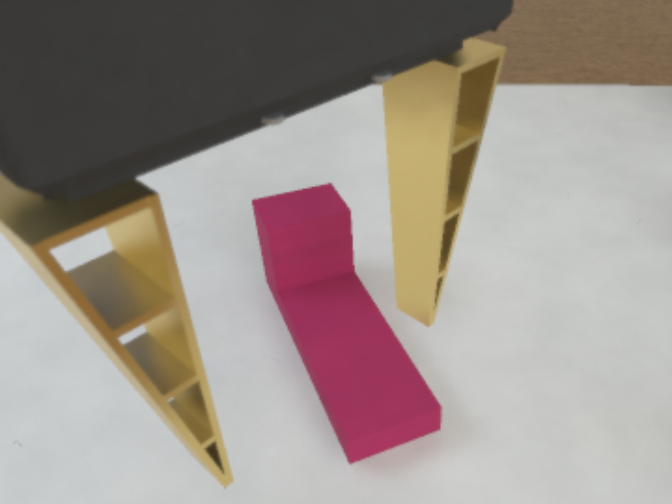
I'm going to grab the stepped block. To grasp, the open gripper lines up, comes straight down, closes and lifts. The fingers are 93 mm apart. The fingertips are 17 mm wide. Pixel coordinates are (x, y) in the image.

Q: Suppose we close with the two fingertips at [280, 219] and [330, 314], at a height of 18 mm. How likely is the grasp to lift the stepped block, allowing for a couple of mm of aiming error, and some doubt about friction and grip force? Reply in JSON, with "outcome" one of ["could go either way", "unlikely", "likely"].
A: {"outcome": "likely"}
